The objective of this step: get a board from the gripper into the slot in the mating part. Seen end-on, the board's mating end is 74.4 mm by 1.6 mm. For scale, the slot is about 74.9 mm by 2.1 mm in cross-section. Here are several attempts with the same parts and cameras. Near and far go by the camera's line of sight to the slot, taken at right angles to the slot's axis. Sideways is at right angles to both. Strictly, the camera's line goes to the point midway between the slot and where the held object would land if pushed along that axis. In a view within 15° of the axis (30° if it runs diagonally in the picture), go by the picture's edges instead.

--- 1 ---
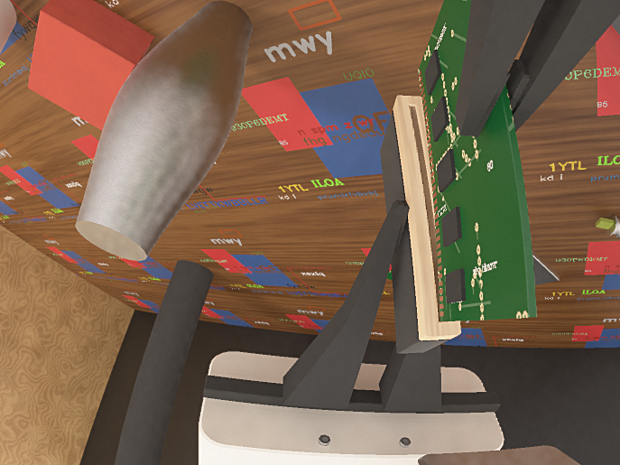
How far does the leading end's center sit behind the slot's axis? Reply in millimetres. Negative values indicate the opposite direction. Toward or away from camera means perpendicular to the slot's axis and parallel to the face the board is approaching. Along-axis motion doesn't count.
-3.5
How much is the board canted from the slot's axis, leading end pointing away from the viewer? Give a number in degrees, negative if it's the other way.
+11
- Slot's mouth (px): [428, 200]
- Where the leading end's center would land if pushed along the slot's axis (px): [421, 207]
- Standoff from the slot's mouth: 13.8 mm

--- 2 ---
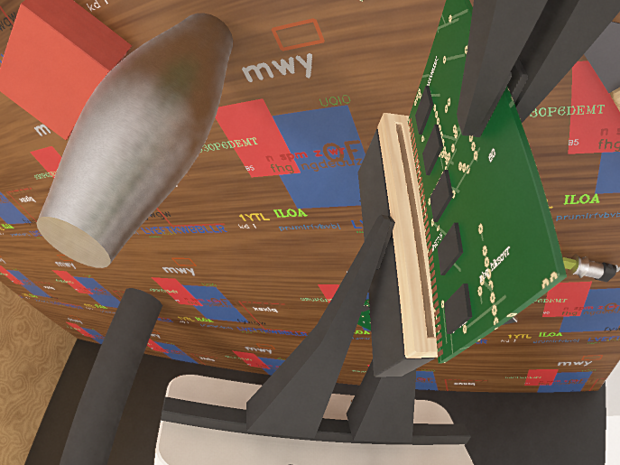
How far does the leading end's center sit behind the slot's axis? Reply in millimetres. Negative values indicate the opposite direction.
-9.9
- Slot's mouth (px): [415, 215]
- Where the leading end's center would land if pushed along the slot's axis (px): [410, 245]
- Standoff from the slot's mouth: 12.1 mm

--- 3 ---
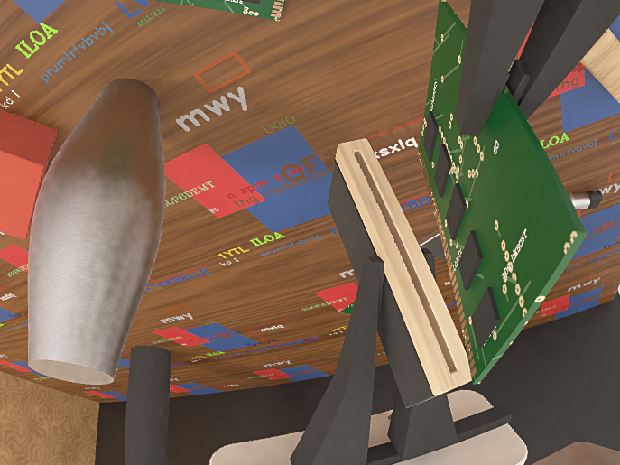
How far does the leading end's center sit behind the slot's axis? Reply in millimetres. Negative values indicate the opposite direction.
-0.2
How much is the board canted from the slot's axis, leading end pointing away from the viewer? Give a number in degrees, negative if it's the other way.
-6
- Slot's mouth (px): [403, 250]
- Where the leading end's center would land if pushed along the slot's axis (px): [431, 269]
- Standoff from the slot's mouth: 13.0 mm

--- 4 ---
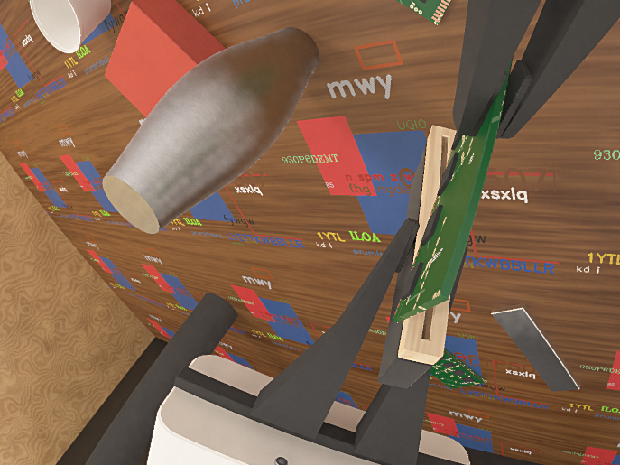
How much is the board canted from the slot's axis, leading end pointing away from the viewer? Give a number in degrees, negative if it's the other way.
+18
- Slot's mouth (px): [439, 221]
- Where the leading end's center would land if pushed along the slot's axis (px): [428, 219]
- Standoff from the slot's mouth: 12.0 mm
